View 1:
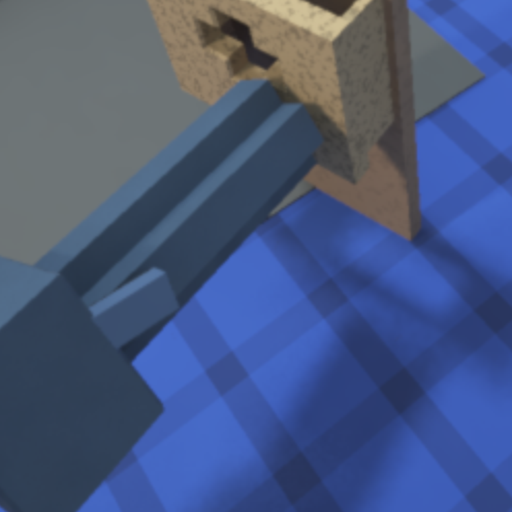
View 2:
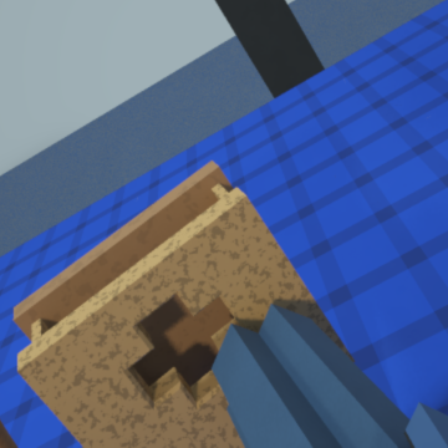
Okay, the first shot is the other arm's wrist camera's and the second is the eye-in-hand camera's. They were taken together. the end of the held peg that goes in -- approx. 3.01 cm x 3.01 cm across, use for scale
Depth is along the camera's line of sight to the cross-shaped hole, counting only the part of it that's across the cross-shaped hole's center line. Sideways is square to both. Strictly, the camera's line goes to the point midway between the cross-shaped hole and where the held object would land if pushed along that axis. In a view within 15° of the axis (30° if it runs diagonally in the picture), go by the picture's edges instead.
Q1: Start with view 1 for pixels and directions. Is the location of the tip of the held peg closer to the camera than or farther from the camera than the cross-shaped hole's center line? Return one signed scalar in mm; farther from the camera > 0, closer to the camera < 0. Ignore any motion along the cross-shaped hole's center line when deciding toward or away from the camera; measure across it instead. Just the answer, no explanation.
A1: 4
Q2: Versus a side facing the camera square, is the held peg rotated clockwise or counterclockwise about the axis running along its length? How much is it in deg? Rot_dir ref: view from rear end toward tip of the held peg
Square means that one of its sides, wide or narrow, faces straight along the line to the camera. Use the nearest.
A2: Clockwise, 27 degrees
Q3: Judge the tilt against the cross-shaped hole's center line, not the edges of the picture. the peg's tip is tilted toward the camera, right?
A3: no
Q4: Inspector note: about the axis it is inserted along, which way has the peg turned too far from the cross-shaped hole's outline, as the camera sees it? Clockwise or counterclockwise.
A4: counterclockwise
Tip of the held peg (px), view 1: [279, 121]
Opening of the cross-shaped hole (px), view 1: [239, 53]
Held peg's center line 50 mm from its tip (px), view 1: [154, 244]
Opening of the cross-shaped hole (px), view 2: [187, 351]
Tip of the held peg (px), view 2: [269, 363]
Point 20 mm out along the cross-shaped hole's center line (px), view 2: [210, 399]
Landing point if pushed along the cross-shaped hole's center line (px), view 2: [262, 352]
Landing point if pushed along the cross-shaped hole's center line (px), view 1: [290, 109]
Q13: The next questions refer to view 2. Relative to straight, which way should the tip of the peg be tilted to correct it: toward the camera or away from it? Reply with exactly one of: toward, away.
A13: toward
